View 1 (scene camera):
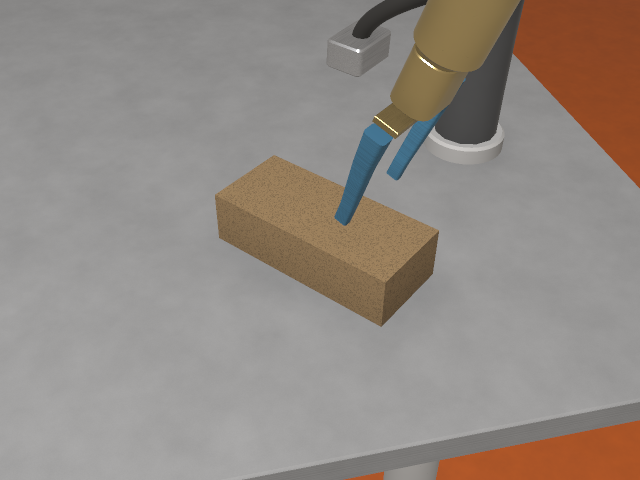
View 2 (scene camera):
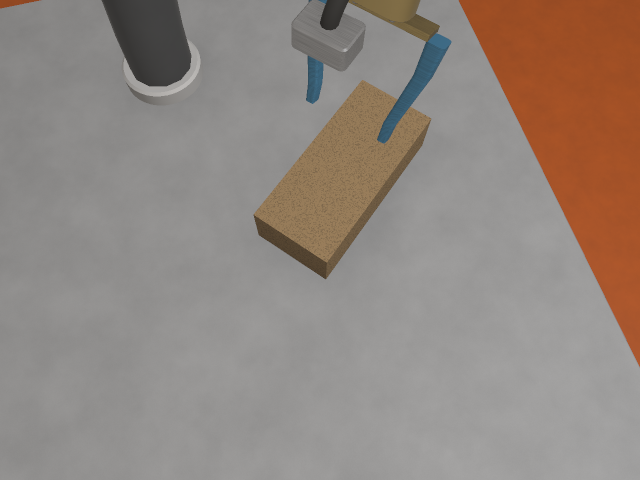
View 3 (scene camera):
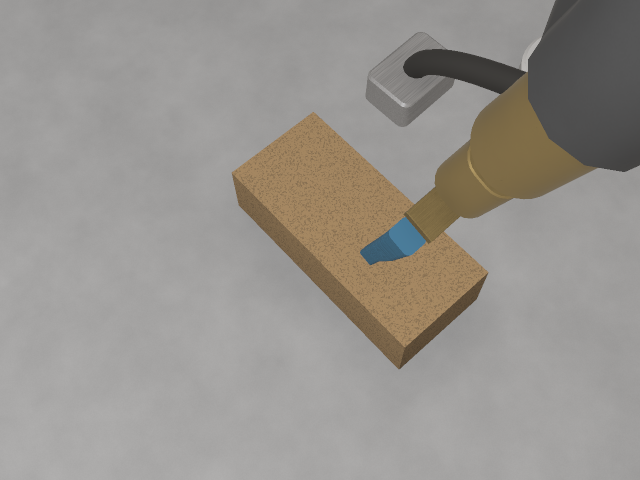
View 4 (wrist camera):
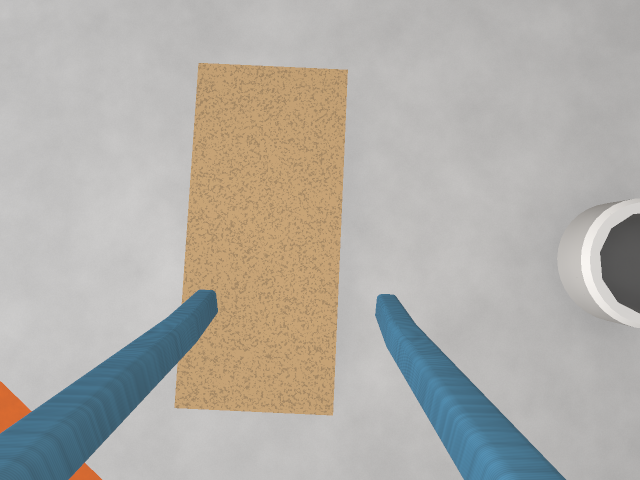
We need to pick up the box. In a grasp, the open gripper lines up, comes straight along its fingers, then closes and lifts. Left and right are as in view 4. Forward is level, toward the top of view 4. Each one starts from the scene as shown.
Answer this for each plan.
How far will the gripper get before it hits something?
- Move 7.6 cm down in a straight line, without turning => About 1.9 cm
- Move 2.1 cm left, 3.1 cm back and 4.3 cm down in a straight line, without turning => About 2.5 cm
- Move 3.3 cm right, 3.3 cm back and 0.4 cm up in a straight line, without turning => All the way
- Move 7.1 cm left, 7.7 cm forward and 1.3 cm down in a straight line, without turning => All the way
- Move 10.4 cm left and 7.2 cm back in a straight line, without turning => All the way
